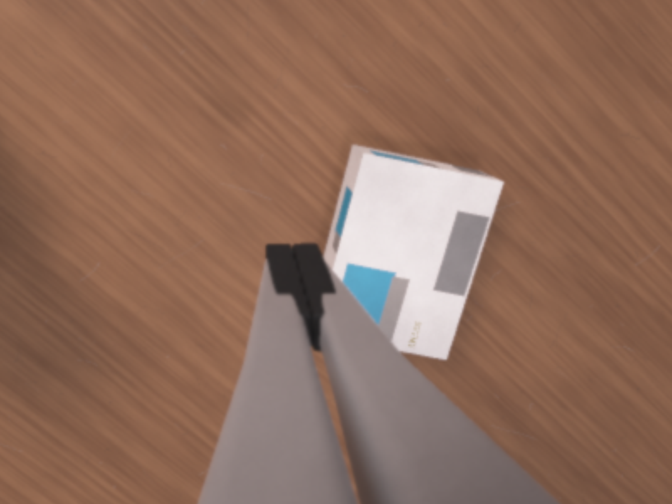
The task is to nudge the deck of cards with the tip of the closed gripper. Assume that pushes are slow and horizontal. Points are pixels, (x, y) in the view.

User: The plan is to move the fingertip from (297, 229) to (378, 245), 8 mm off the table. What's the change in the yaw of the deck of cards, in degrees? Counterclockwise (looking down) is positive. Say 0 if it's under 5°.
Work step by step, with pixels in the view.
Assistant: In the view, it goes mostly right.
The center of mass is at (399, 251).
The push's line passes through the center of mass.
Pushing right, through the center of mass, slides it with almost no turn.
Answer: 0
